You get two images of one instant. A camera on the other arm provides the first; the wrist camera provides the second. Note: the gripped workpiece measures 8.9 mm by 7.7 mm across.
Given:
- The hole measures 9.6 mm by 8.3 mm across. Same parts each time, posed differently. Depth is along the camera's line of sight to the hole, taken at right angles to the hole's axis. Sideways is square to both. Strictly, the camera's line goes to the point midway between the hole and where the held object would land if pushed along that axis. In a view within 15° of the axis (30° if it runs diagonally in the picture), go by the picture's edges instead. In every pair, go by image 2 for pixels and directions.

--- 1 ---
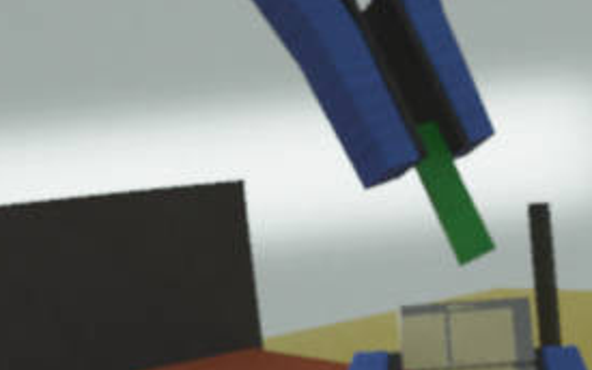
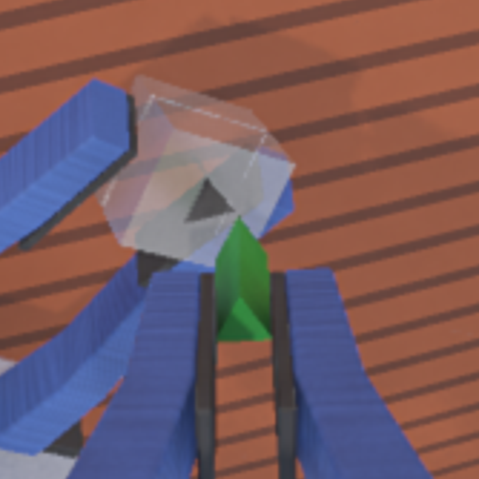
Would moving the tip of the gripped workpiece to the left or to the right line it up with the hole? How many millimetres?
left, 0.9 mm
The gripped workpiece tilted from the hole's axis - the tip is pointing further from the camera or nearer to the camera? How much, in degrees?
further, 16°
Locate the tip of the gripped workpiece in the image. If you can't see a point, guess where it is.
(240, 242)
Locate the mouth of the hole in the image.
(208, 204)
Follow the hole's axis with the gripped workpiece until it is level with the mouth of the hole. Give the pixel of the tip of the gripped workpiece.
(222, 215)
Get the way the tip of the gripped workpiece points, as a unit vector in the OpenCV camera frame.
[-0.03, -0.35, 0.94]
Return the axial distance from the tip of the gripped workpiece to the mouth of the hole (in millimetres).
9.3 mm

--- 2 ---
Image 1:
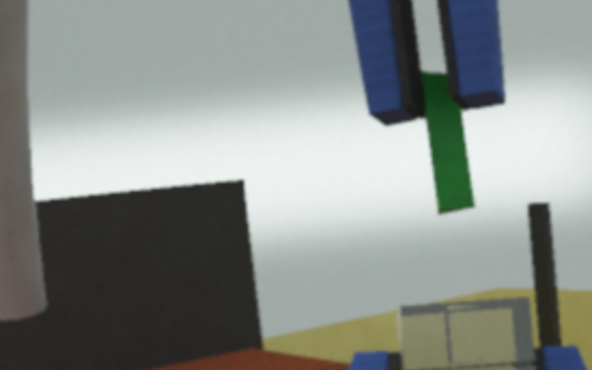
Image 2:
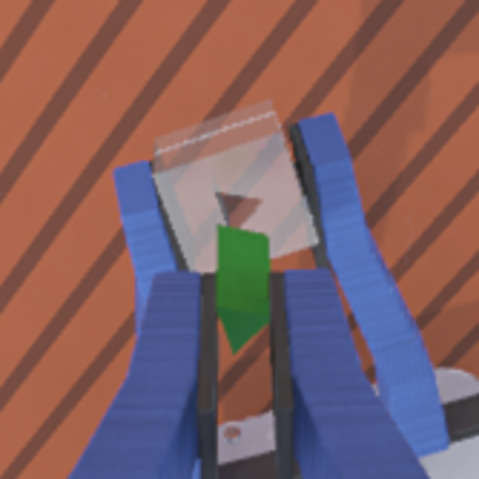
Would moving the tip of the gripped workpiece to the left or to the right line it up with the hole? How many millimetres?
right, 0.3 mm
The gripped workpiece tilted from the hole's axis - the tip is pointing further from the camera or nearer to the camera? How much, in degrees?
nearer, 3°
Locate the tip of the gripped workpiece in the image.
(239, 242)
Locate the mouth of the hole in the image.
(236, 209)
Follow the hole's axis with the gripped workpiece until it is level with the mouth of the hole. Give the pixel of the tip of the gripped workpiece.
(234, 201)
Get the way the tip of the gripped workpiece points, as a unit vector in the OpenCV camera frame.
[-0.03, -0.35, 0.94]
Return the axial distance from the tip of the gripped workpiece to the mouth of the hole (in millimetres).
20.2 mm

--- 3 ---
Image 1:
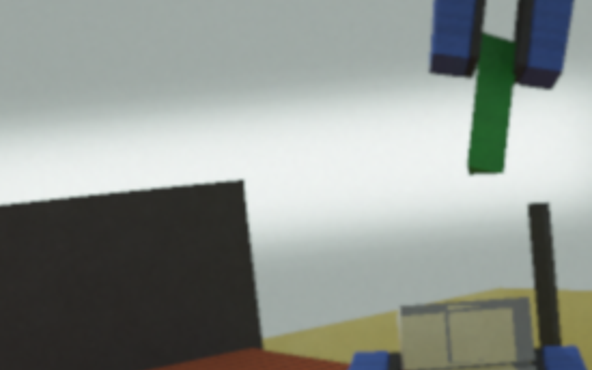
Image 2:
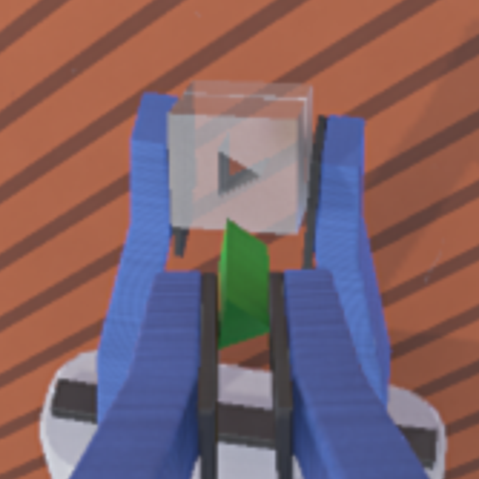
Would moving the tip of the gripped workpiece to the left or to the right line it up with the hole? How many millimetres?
left, 6.3 mm
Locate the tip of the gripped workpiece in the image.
(238, 242)
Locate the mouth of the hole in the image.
(232, 174)
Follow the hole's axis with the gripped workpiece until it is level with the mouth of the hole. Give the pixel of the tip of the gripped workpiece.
(264, 184)
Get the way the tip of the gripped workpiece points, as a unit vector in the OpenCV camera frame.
[-0.03, -0.35, 0.94]
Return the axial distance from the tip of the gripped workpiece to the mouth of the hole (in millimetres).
27.2 mm
